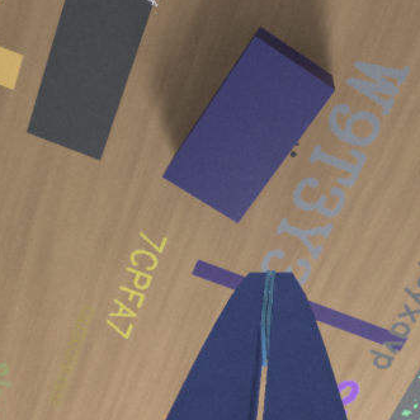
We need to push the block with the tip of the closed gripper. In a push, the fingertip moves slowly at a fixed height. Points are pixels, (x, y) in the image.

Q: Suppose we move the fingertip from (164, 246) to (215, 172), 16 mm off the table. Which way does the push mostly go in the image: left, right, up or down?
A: up

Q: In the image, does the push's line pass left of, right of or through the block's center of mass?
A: Through it

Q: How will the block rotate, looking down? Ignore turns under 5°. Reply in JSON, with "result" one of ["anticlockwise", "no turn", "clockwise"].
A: {"result": "no turn"}
